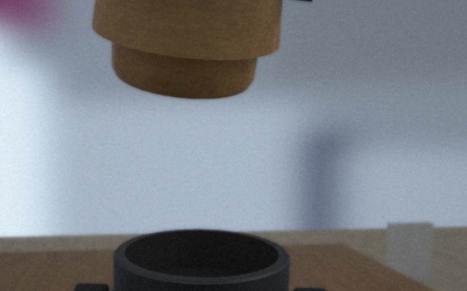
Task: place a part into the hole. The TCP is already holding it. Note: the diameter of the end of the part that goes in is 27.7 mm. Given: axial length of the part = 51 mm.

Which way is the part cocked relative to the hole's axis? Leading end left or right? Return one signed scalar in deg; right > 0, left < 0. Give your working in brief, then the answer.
Leading end at [183, 74]
10 mm back along its center line: [187, 22]
If it were straight, that would be at [183, 22]
The difference has a component of 4.6 px right
At about 5.3 px/mm, that's 4.6 / 5.3 = 0.9 mm
Its rear end leans asin(0.9 / 10) = 5° that way, so its leading end points left
Answer: -5

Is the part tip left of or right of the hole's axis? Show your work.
Leading end at [183, 74], hole at [201, 250]
Gap along the axis ≈ 32.7 mm
Pushed straight in, it lands at [181, 237]
Its miss has a component of 20.9 px left
Scale that way ≈ 5.11 px/mm
Offset = 20.9 / 5.11 = 4.1 mm
Answer: Left

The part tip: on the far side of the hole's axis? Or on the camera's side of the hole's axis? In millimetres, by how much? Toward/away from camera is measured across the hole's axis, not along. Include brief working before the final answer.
Leading end at [183, 74], hole at [201, 250]
Gap along the axis ≈ 32.7 mm
Pushed straight in, it lands at [181, 237]
Its miss has a component of 12.9 px away from the camera
Scale that way ≈ 1.45 px/mm
Offset = 12.9 / 1.45 = 8.9 mm
Answer: Far side, 8.9 mm

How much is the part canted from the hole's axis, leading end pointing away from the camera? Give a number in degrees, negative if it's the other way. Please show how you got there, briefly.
If it were straight, the part would be seen about 93° from end-on
It's seen about 72° from end-on
Its rear end leans 93 - 72 = 21° towards the camera, so its leading end points away from the camera
Answer: 21
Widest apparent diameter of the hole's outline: 154 px
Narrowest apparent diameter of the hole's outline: 46 px
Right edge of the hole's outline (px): [277, 251]
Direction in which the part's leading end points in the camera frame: [-0.11, 0.87, 0.48]
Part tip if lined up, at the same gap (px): [205, 72]
